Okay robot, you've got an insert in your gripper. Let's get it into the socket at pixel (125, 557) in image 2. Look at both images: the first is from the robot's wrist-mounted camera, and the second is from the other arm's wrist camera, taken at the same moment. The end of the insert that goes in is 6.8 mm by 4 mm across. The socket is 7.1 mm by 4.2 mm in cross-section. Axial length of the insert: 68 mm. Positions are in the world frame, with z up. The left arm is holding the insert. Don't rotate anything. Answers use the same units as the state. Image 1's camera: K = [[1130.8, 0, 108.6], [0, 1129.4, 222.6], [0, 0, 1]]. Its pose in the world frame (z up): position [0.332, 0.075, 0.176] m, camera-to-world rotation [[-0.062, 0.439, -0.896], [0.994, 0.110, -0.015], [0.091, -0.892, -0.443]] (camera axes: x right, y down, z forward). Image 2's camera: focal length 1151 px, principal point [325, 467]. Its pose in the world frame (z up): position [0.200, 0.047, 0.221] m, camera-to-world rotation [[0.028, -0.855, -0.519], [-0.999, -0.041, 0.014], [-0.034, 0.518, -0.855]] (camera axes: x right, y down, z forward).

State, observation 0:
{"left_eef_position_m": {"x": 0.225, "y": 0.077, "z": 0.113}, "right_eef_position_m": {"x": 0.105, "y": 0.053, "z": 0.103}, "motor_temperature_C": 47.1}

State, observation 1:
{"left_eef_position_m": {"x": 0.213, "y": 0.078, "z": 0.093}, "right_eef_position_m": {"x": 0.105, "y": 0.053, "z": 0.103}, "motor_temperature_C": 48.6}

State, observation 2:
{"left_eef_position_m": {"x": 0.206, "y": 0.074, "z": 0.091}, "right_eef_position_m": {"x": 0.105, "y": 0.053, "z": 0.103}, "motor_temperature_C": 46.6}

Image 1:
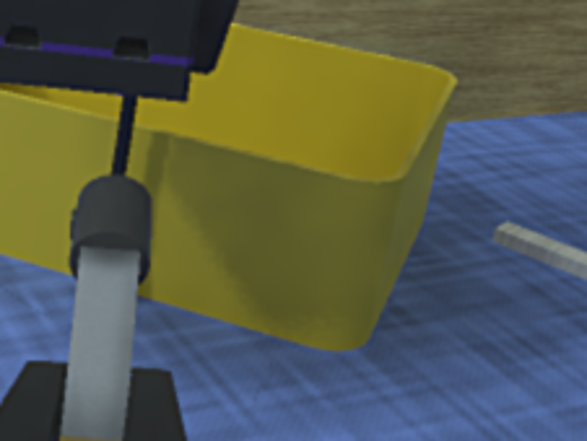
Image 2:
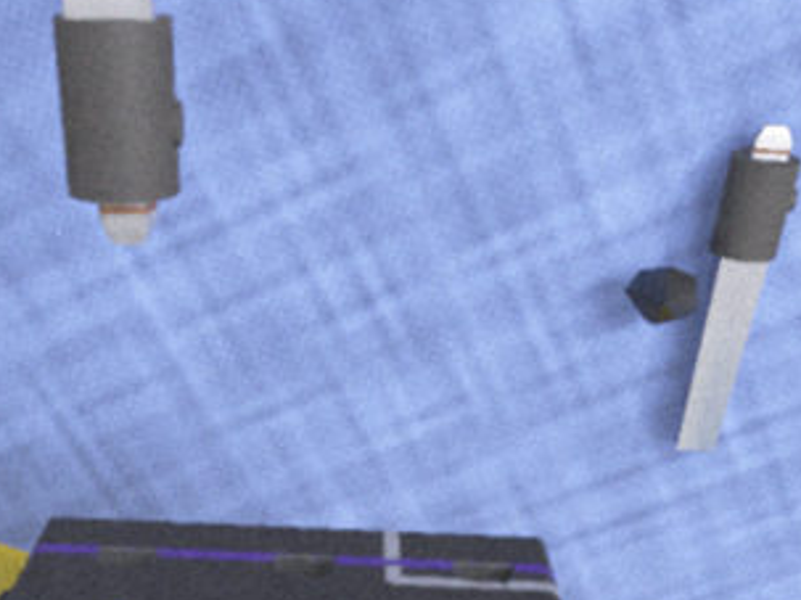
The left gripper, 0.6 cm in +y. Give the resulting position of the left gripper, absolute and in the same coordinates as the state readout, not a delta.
{"x": 0.206, "y": 0.080, "z": 0.091}
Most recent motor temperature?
46.6 C
